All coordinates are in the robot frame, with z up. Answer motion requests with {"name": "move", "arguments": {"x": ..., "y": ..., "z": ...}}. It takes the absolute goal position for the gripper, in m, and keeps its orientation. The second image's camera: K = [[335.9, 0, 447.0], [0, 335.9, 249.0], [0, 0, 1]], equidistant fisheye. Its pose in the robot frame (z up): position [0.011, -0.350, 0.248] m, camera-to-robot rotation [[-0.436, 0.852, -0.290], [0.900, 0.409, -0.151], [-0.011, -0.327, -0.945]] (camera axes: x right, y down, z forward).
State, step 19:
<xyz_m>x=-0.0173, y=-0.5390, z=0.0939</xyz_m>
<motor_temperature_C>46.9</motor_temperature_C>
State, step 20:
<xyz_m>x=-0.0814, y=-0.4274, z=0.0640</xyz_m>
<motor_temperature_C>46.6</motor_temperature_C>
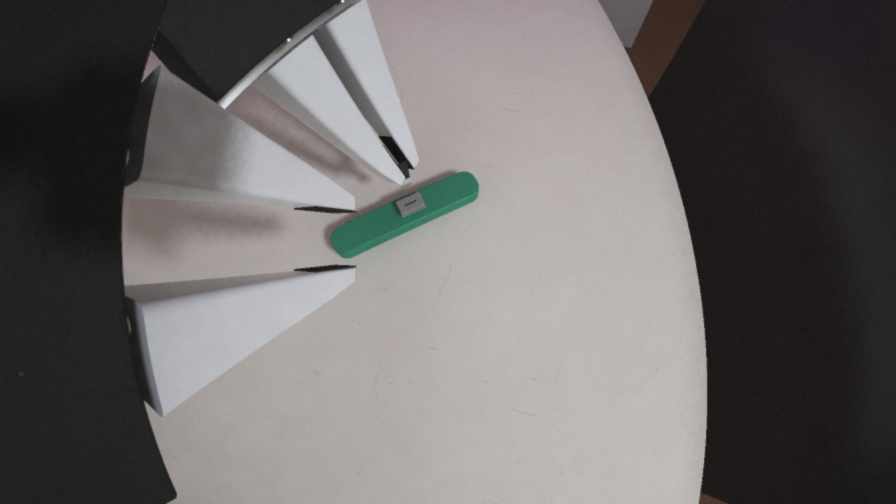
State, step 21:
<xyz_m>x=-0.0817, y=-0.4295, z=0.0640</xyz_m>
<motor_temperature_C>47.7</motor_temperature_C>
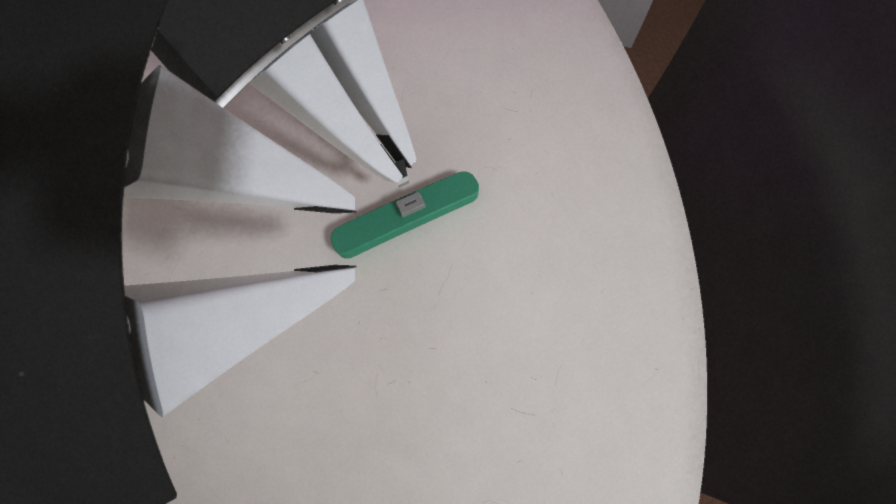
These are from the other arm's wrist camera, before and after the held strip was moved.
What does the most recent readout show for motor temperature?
47.7 C
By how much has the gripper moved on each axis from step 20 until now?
x=-0.0003, y=-0.0021, z=0.0000
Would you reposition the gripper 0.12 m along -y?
{"name": "move", "arguments": {"x": -0.0817, "y": -0.5495, "z": 0.0640}}
